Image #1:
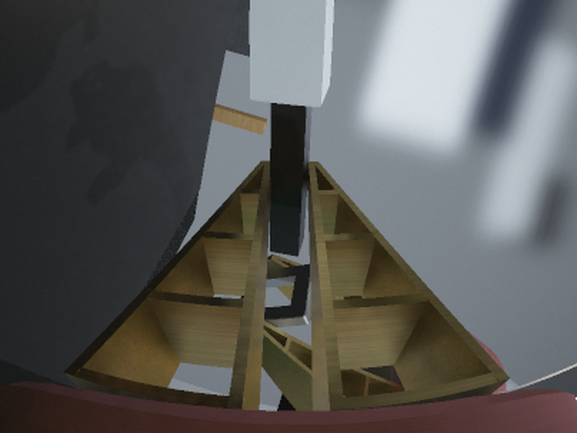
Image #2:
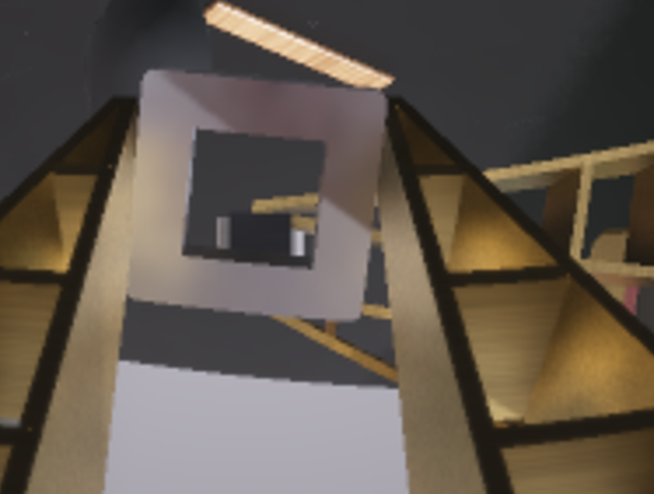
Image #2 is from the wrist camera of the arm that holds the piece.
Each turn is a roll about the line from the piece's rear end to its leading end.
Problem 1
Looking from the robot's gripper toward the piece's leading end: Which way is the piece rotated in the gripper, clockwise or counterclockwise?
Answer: clockwise

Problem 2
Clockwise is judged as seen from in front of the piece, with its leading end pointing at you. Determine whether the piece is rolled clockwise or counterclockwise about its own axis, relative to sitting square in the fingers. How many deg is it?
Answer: 6 degrees counterclockwise

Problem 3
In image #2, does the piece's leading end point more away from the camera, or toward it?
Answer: away

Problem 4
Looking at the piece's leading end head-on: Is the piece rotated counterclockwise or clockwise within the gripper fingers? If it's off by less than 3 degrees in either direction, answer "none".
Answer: counterclockwise

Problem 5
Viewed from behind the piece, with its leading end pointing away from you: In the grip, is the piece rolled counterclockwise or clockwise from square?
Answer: clockwise
